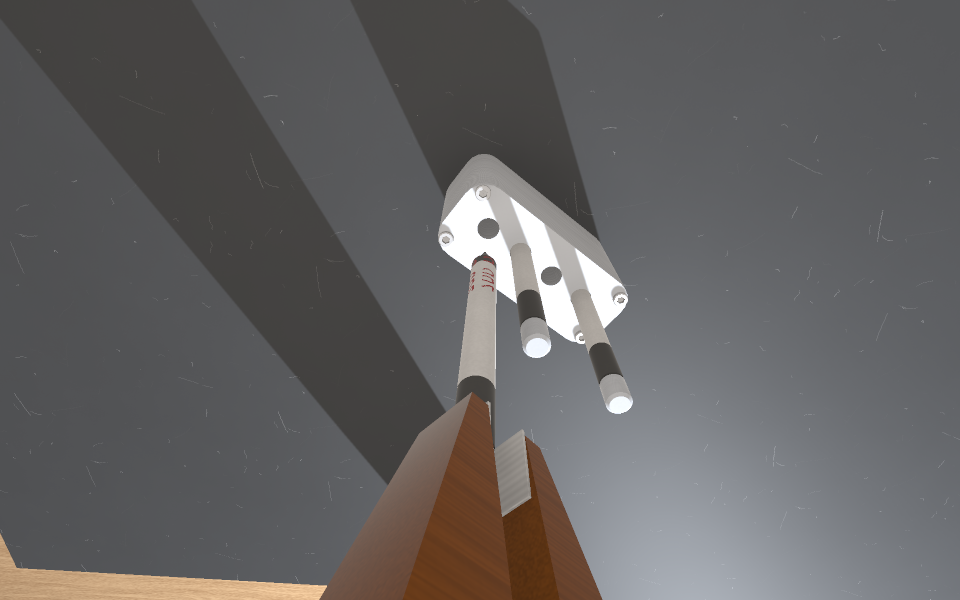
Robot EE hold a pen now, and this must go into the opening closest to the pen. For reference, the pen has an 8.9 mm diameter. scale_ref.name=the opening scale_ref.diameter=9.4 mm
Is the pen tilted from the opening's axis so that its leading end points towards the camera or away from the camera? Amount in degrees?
Away, 2 degrees

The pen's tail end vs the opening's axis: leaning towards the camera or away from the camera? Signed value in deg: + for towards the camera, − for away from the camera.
2

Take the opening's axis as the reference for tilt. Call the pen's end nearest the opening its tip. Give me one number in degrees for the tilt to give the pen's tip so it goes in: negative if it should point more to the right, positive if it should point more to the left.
+2°
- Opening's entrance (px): [488, 228]
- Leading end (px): [484, 253]
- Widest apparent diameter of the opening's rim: 22 px
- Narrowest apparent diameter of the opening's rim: 21 px
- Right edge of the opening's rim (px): [499, 228]
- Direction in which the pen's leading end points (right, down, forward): [0.03, -0.44, 0.90]
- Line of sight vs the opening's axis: 20 degrees
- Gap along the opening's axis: 27.5 mm
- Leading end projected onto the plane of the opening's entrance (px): [484, 228]
